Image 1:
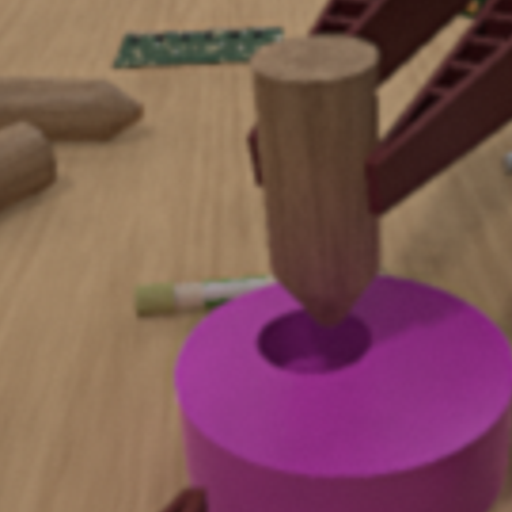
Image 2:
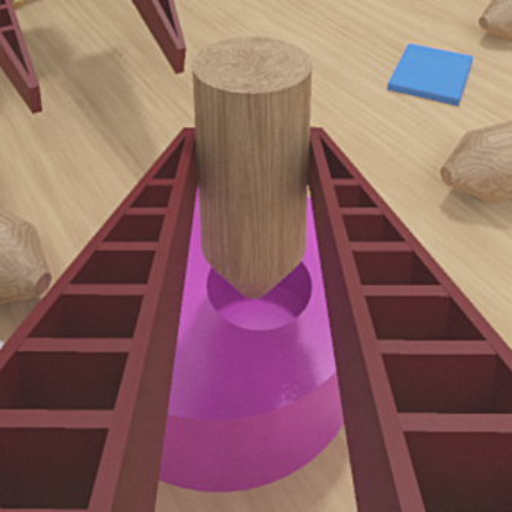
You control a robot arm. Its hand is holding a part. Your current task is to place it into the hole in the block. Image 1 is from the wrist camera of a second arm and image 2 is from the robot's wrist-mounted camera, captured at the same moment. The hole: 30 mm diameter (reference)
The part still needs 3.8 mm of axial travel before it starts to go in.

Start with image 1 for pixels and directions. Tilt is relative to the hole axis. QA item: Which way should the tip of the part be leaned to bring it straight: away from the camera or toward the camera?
The tip should be leaned 1.9° toward the camera.

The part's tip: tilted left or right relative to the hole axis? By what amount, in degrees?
Right, 1.2 degrees

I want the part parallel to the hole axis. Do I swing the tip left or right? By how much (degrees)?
Left, 1.2 degrees

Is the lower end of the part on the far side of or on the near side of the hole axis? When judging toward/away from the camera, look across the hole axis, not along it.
Far side

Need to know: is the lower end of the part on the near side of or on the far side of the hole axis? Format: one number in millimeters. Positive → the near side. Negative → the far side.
-3.5
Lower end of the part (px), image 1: [329, 318]
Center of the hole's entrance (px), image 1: [314, 339]
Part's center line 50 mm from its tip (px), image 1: [318, 139]
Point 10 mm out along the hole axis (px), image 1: [312, 306]
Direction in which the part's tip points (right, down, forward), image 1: [0.04, 0.83, 0.55]
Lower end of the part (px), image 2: [253, 288]
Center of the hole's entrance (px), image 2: [259, 283]
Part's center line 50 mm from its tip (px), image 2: [252, 133]
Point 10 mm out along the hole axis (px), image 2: [259, 256]
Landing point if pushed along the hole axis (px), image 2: [253, 298]
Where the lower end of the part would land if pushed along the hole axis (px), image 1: [329, 330]
